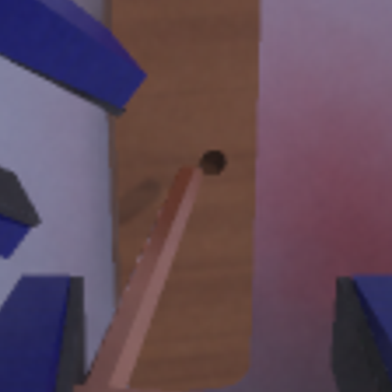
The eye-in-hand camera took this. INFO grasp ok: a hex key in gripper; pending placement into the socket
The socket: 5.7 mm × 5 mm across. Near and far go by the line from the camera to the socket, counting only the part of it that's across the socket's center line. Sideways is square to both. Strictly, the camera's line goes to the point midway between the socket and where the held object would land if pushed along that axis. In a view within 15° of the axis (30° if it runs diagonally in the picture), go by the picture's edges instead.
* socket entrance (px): [212, 163]
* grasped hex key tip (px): [188, 177]
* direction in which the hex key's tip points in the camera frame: [0.16, -0.30, 0.94]
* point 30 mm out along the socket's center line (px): [250, 239]
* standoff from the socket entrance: 0.010 m
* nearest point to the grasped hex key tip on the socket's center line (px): [223, 185]
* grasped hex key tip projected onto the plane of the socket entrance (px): [179, 155]

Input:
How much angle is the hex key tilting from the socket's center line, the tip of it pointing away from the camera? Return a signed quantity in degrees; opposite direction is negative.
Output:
14.7

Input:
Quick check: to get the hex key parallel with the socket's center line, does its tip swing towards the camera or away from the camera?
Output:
towards

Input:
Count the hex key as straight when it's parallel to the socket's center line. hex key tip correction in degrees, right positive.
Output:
-12.5

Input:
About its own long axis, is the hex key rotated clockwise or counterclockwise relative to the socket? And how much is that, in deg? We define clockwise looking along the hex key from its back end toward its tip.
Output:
Unclear from this view: somewhere between 13.0° clockwise and 23.0° counterclockwise. I'd look again from closer, or from another side.

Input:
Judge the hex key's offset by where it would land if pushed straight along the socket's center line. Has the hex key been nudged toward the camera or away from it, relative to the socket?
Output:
Toward it

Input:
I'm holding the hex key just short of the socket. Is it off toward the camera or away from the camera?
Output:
It's off toward the camera.
